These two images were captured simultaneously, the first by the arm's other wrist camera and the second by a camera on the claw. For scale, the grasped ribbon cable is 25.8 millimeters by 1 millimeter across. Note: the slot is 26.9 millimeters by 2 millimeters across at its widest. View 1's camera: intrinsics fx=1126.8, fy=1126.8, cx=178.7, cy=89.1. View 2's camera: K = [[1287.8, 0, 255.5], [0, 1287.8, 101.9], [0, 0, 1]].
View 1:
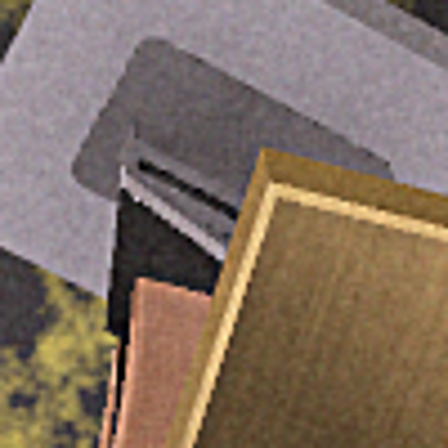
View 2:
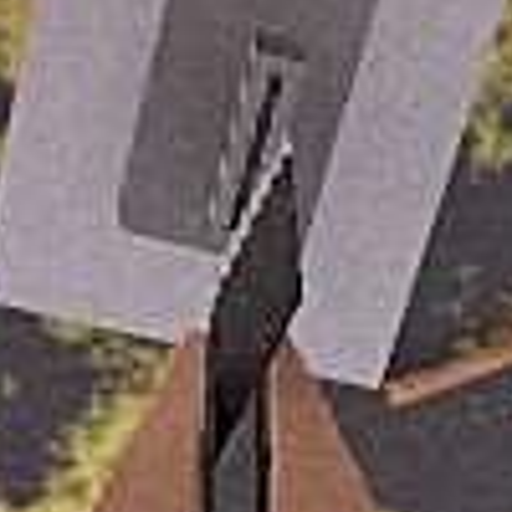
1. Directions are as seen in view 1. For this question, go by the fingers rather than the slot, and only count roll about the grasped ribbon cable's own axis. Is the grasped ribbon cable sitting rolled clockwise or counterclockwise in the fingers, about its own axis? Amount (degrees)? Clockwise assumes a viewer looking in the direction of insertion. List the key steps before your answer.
Across its tip, its midline runs from [124, 166] to [238, 252]
Square in the fingers, that would run from [110, 191] to [252, 228]
So it's rolled about 23° clockwise
Final answer: 23° clockwise
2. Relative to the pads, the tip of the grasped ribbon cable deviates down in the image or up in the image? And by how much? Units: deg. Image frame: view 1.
0°
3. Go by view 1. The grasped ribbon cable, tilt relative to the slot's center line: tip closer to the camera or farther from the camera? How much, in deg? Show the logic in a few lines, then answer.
Tip at [181, 209]
20 mm back along its center line: [182, 262]
If it were straight, that would be at [180, 260]
The difference has a component of 1.9 px farther from the camera
At about 5.83 px/mm, that's 1.9 / 5.83 = 0.3 mm
Its back end leans asin(0.3 / 20) = 1° that way, so its tip points closer to the camera
Final answer: 1° closer
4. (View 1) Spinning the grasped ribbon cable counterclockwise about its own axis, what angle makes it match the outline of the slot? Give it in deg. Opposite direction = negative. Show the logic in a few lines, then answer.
Across its tip, its midline runs from [124, 166] to [238, 252]
Matched to the slot, that would run from [116, 176] to [245, 242]
So it's rolled about 10° clockwise
Final answer: +10
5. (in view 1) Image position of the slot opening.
[204, 198]
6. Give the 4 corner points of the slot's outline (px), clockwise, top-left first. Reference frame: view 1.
[141, 159], [271, 227], [265, 236], [136, 168]
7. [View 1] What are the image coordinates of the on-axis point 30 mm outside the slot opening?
[206, 272]
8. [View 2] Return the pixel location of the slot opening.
[255, 155]
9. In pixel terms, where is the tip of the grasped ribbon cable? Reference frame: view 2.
[250, 204]
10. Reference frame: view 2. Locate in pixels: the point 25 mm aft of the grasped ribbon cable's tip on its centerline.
[250, 278]
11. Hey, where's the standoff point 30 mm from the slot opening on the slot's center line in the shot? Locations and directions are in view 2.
[253, 238]
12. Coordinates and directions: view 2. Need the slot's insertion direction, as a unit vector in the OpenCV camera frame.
[0.01, -0.33, 0.94]
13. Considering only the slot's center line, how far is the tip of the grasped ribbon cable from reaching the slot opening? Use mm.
9.4 mm
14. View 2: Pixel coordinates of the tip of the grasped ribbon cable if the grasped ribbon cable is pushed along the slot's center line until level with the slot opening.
[250, 180]
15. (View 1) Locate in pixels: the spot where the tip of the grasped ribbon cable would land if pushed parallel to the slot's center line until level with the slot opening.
[182, 189]
